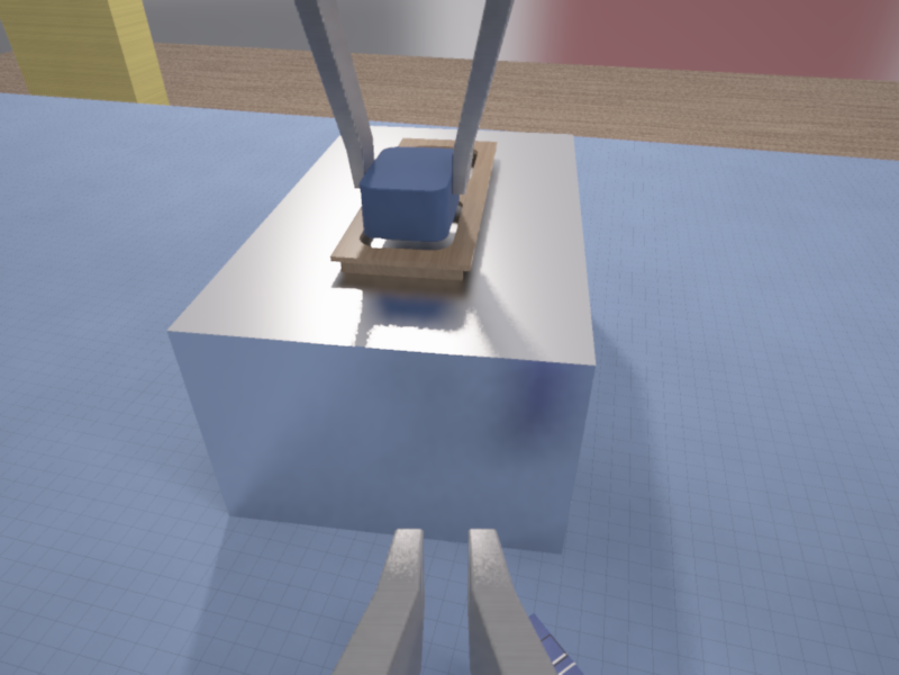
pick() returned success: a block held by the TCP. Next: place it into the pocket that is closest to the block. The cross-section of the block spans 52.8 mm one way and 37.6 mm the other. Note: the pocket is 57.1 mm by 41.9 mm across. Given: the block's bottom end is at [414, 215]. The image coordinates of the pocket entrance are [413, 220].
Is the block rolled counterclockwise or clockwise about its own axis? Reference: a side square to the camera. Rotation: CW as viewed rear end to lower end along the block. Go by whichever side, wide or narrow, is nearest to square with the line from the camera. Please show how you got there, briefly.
Across its lower end, its midline runs from [375, 213] to [453, 217]
Square to the camera, that would run from [374, 216] to [453, 214]
So it's rolled about 11° clockwise
=> clockwise
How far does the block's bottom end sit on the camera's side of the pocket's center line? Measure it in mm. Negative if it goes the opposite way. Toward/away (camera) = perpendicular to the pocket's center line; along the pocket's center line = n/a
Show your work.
Lower end at [414, 215], pocket at [413, 220]
Gap along the axis ≈ 3.4 mm
Pushed straight in, it lands at [414, 222]
Its miss has a component of 1.6 px closer to the camera
Scale that way ≈ 0.92 px/mm
Offset = 1.6 / 0.92 = 1.7 mm
=> 1.7
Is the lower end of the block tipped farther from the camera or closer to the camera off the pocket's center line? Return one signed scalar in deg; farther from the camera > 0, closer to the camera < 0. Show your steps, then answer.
If it were straight, the block would be seen about 66° from end-on
It's seen about 66° from end-on
Its rear end leans 66 - 66 = 0°
=> 0
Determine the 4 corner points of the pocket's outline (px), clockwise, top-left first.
[383, 194], [465, 198], [450, 251], [354, 245]
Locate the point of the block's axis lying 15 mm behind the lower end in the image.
[412, 184]
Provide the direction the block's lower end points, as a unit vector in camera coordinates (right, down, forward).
[0.01, 0.81, 0.59]
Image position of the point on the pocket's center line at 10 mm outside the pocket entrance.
[413, 200]
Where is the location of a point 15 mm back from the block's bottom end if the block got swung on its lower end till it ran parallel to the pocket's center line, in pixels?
[412, 184]
